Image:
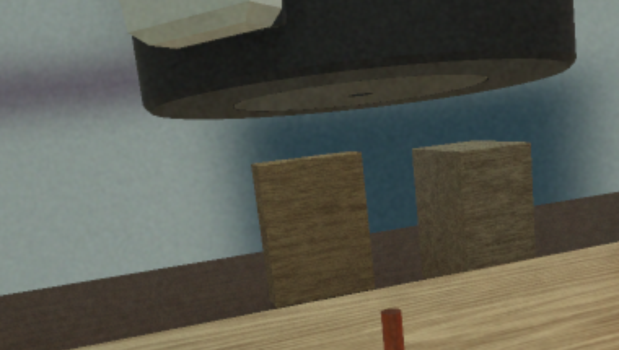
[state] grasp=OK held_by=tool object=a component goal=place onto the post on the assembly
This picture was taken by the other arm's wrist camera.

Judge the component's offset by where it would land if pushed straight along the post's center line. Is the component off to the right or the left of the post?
It's off to the left.

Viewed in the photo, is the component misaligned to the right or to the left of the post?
Left

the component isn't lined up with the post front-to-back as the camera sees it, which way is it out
forward, toward the camera

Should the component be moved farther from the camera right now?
Yes

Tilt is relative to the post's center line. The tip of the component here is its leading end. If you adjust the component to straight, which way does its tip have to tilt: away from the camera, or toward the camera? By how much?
Away from the camera, 4 degrees

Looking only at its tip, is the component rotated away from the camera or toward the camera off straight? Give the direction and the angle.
Toward the camera, 4°

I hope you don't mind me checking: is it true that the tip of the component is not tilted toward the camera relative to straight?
No
